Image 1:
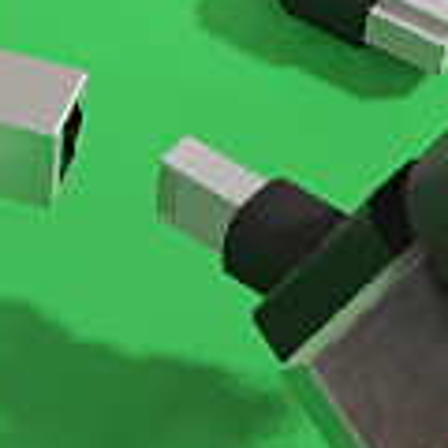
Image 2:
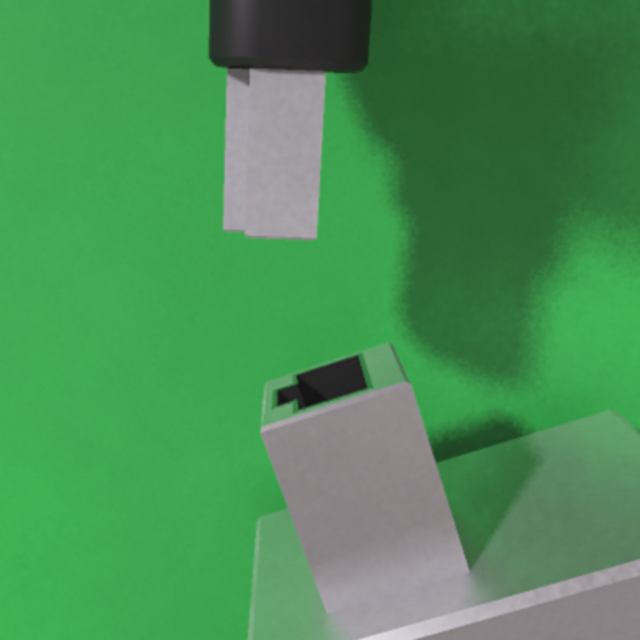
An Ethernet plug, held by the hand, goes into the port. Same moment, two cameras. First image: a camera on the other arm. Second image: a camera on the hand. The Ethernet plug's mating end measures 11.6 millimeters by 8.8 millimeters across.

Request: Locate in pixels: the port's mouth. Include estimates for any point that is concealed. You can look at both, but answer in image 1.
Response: (68, 141)

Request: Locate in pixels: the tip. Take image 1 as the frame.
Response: (170, 174)

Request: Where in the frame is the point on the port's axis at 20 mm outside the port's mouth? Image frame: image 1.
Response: (197, 176)

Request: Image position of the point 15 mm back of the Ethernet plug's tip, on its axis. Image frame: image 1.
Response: (251, 223)

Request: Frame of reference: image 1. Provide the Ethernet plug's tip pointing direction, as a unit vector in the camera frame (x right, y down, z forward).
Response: [-0.72, -0.52, 0.47]

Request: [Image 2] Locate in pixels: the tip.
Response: (280, 230)

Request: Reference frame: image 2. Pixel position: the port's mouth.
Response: (330, 381)

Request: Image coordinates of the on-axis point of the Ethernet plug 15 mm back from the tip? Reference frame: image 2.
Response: (287, 69)

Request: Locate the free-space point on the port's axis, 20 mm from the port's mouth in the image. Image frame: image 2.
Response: (265, 192)

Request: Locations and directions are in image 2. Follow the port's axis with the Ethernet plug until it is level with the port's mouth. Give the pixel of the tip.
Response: (330, 377)

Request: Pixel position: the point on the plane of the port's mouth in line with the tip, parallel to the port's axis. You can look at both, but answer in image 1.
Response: (68, 147)

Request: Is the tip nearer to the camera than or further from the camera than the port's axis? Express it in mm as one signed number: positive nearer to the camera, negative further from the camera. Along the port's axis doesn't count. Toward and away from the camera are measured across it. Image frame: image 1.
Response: -0.7

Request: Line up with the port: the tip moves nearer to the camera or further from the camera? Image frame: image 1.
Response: nearer

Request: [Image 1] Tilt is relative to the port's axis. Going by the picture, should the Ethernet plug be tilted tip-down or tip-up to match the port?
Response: tip-down

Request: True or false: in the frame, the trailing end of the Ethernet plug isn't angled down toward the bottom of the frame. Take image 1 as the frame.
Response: False

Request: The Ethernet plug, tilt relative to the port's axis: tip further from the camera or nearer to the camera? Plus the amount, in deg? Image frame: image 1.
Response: further, 16°

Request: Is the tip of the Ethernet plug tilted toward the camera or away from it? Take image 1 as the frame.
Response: away

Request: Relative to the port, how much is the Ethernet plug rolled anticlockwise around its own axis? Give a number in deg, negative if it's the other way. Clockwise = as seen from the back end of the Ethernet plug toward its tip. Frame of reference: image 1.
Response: 0

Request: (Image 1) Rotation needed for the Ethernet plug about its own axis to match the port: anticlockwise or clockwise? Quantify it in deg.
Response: 0°
